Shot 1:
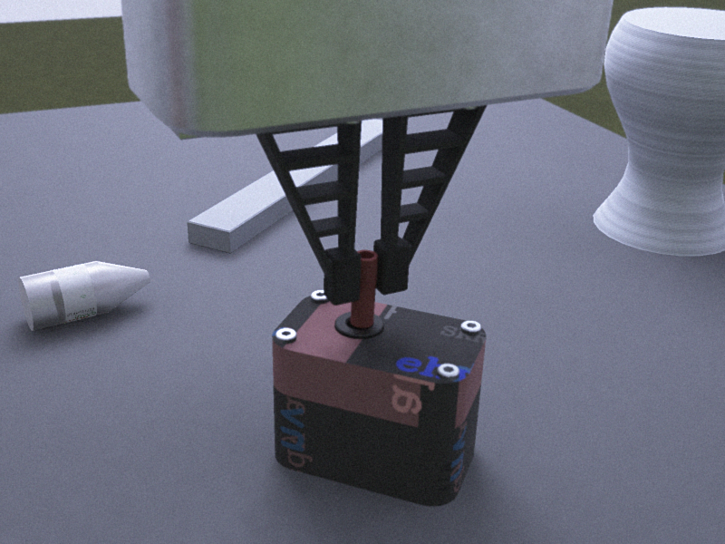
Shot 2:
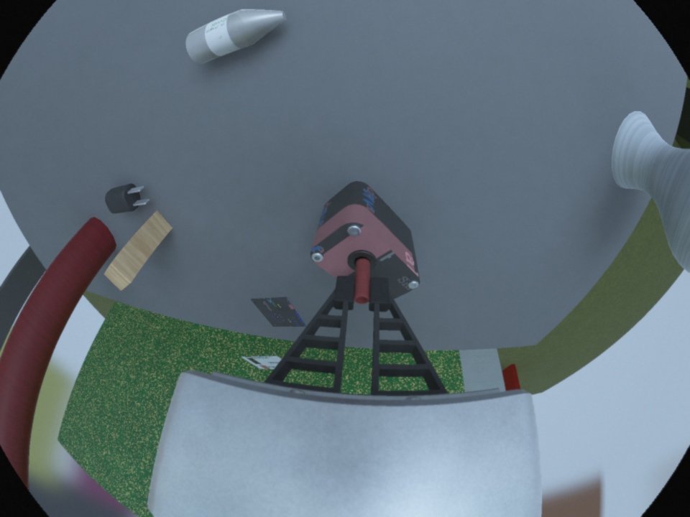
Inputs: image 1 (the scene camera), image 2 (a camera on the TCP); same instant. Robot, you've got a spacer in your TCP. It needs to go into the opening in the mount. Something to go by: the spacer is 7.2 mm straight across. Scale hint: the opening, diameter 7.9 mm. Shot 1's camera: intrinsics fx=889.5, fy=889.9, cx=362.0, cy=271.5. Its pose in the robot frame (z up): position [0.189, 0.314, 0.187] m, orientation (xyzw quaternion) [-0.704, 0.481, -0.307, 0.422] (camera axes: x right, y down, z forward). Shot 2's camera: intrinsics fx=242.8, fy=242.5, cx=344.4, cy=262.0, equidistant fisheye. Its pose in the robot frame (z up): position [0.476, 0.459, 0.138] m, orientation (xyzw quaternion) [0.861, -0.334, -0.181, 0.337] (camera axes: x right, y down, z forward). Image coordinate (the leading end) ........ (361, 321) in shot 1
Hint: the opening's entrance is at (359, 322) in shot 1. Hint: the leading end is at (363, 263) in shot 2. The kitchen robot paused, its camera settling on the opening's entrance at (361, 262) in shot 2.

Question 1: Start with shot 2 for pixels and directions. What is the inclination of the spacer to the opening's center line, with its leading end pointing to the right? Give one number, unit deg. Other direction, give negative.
-1
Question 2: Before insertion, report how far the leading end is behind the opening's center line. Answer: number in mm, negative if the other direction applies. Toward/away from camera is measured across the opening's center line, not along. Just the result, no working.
0
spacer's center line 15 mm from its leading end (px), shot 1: (364, 279)
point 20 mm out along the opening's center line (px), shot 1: (361, 264)
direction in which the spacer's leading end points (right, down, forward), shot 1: [-0.05, 0.88, 0.48]
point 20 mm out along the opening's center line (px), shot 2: (360, 292)
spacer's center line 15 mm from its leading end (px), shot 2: (362, 285)
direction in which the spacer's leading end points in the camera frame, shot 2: [0.07, -0.73, 0.68]
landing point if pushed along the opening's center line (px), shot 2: (363, 263)
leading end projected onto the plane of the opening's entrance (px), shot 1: (361, 322)
